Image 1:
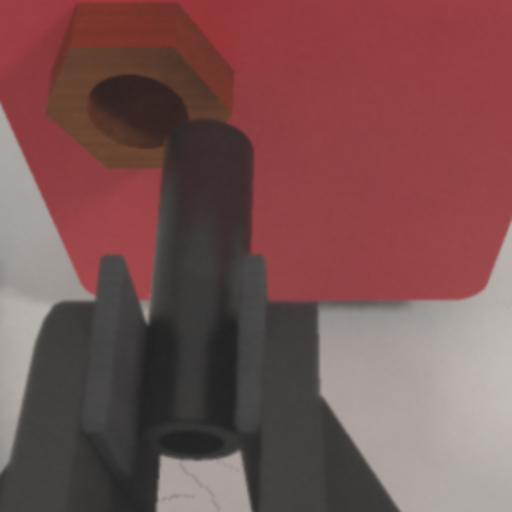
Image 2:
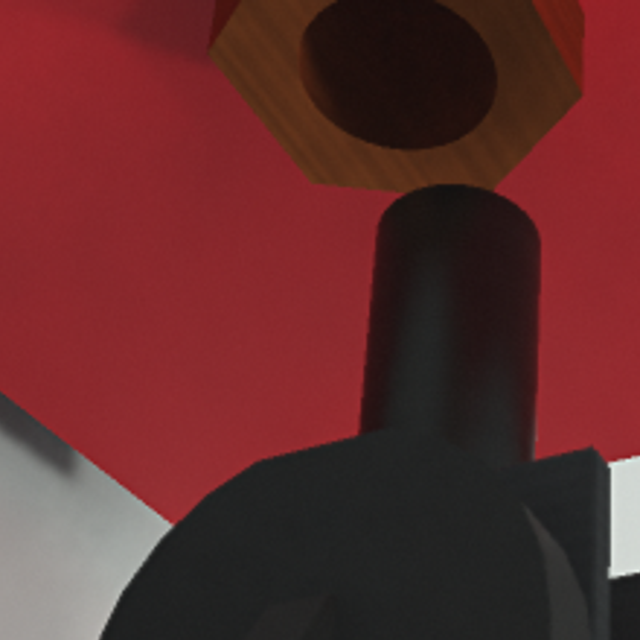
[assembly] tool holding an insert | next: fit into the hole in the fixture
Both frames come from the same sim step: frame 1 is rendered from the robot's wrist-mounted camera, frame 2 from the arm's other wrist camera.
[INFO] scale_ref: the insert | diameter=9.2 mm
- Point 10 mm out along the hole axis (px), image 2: (385, 221)
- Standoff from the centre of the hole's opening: 5 mm
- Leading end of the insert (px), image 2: (459, 244)
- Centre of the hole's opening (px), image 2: (398, 75)
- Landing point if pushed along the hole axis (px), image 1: (211, 114)
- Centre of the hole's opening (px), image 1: (138, 113)
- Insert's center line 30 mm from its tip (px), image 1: (193, 421)
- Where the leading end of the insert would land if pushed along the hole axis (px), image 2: (463, 175)

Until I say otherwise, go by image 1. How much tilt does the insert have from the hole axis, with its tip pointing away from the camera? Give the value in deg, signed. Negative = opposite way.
0
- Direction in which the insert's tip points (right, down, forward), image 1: [0.00, -0.91, 0.42]
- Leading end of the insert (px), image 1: (209, 152)

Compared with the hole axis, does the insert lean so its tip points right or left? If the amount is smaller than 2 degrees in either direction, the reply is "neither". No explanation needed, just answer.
neither
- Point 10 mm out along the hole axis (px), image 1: (129, 190)

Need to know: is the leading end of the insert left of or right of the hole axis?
Right

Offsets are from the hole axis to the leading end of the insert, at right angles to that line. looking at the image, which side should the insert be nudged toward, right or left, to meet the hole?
left
